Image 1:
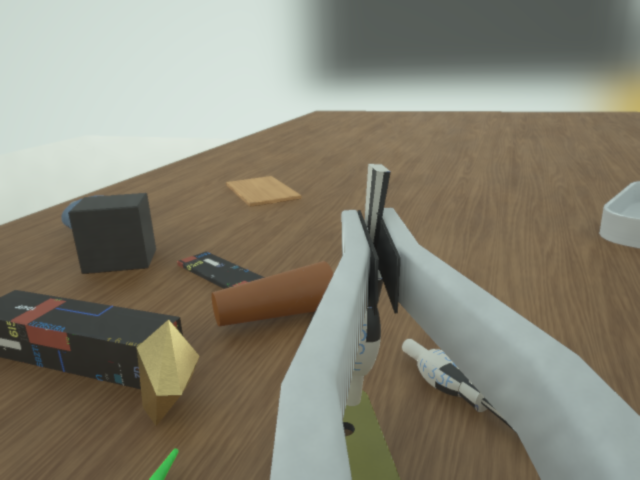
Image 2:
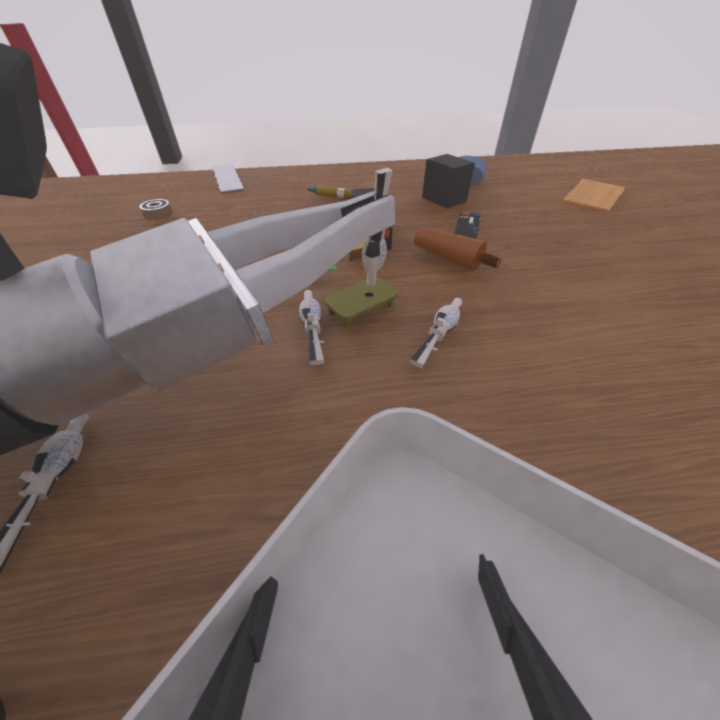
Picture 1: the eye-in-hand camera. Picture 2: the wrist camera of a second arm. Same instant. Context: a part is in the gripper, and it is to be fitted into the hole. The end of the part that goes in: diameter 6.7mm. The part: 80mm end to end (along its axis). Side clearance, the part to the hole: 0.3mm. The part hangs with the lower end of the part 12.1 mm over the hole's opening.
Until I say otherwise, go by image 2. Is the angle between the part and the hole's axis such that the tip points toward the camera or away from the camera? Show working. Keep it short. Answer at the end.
Tip at (370, 283)
50 mm back along its center line: (378, 220)
If it were straight, that would be at (372, 216)
The difference has a component of 3.2 px toward the camera
At about 0.67 px/mm, that's 3.2 / 0.67 = 4.8 mm
Its top leans asin(4.8 / 50) = 6° that way, so its tip points away from the camera
Final answer: Away
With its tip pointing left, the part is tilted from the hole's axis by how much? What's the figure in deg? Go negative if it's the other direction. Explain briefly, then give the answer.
Tip at (370, 283)
50 mm back along its center line: (378, 220)
If it were straight, that would be at (372, 216)
The difference has a component of 5.8 px right
At about 1.57 px/mm, that's 5.8 / 1.57 = 3.7 mm
Its top leans asin(3.7 / 50) = 4° that way, so its tip points left
Final answer: 4
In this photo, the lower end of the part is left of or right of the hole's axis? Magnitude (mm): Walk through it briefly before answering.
Tip at (370, 283), hole at (369, 295)
Gap along the axis ≈ 12.1 mm
Pushed straight in, it lands at (370, 296)
Its miss has a component of 1.6 px right
Scale that way ≈ 1.29 px/mm
Offset = 1.6 / 1.29 = 1.2 mm
Final answer: Right, 1.2 mm
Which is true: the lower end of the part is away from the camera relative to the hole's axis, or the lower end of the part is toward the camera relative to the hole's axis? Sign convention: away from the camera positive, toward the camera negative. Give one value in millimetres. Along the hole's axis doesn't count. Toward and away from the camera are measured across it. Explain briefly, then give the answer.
Image 2: tip at (370, 283), hole at (369, 295)
Image 1: tip at (350, 400), hole at (344, 428)
Let g be the gap along the axis, d the offset away from image 2's camera, and s the offset to the right in image 2
s ≈ 1.2 mm
In image 2 it looks 8.7 mm out along the axis: 0.82 g + 0.57 d = 8.7
In image 1 it looks 2.4 mm across the axis (right is positive): -0.88 d + 0.48 s = 2.4
Solving: g = 12.1 mm, d = -2.1 mm
Final answer: -2.1
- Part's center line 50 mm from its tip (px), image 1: (367, 264)
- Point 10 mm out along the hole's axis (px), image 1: (343, 405)
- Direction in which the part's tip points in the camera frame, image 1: [-0.08, 0.94, 0.34]
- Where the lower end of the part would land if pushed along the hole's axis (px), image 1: (351, 428)
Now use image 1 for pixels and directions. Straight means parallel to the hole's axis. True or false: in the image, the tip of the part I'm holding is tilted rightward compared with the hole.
False
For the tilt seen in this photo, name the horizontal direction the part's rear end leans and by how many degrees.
Right, 7°
